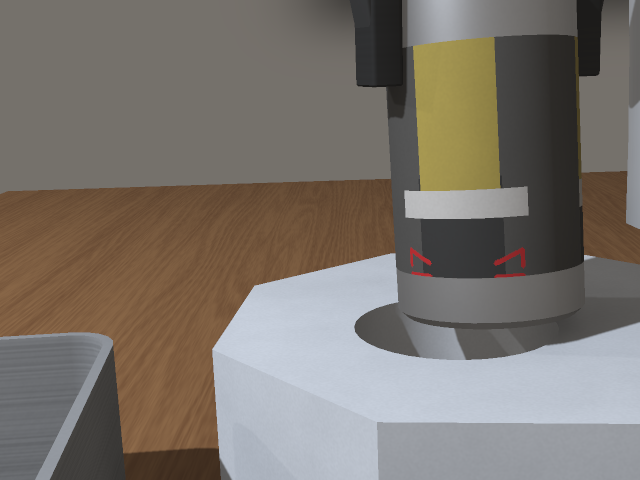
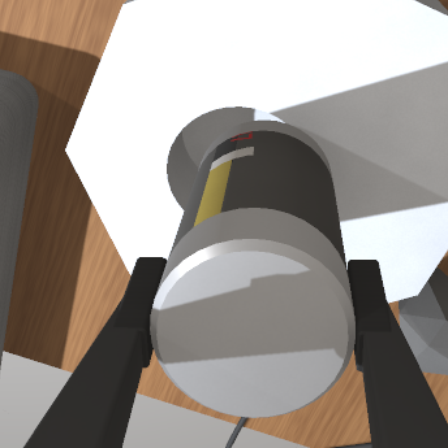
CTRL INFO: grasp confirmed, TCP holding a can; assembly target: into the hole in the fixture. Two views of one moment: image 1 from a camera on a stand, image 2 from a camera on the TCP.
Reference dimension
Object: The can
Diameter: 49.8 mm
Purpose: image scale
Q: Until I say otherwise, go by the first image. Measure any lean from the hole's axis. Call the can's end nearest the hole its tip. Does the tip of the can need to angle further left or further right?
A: Further left
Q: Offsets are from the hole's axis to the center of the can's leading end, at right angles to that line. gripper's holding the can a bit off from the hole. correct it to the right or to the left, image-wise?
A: to the left
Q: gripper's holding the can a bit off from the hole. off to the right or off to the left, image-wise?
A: to the right
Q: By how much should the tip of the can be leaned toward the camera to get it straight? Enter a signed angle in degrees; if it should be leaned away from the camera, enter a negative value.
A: -5°
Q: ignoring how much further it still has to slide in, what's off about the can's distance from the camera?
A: it's too far
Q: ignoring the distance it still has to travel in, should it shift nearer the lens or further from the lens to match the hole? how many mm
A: nearer the lens, 3.6 mm
